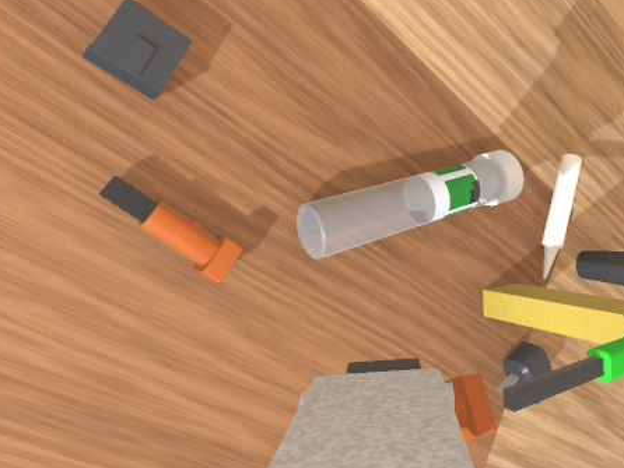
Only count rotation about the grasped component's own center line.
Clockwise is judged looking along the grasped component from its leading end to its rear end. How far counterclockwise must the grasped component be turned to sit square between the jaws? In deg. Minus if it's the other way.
30.0
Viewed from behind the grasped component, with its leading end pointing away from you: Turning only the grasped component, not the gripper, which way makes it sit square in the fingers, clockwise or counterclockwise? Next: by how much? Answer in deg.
clockwise, 30.0 degrees
